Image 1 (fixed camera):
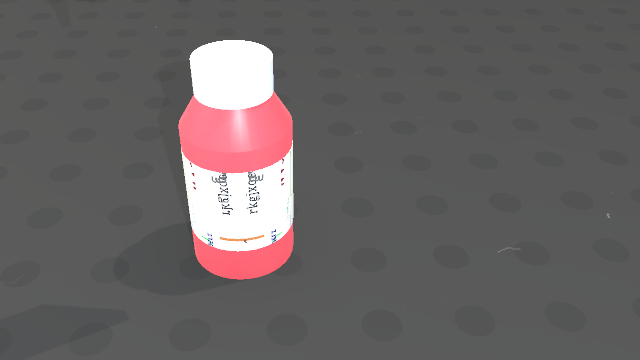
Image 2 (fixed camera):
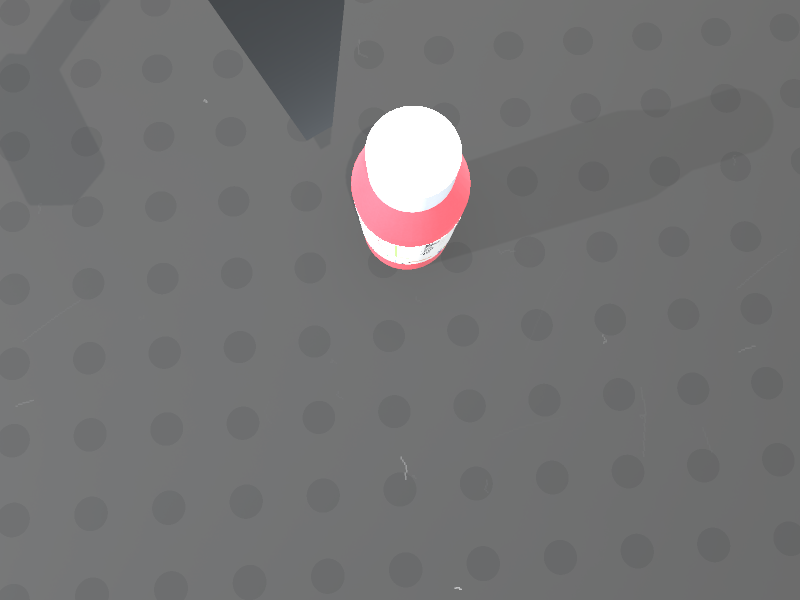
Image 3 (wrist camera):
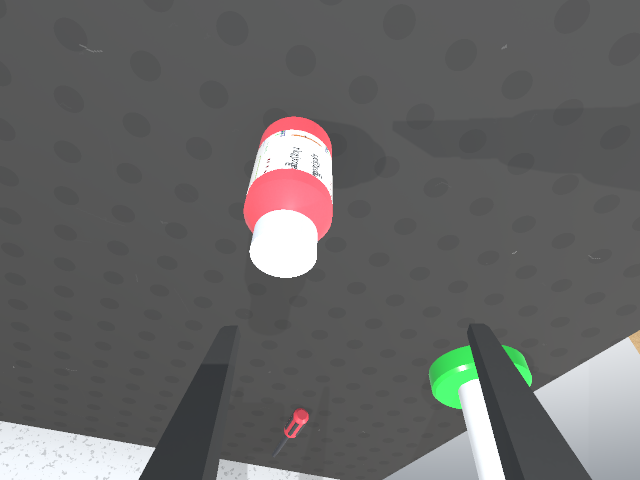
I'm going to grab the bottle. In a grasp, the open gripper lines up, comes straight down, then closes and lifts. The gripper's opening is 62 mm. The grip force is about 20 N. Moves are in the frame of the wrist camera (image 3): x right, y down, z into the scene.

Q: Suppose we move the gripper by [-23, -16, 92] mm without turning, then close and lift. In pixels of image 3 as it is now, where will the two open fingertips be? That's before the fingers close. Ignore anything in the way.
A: [229, 256] and [353, 254]

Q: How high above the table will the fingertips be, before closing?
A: 61 mm

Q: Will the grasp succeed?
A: No.

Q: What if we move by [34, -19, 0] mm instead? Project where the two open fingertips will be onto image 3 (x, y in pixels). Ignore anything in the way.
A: [363, 260] and [595, 256]

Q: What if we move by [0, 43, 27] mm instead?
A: [255, 438] and [438, 439]
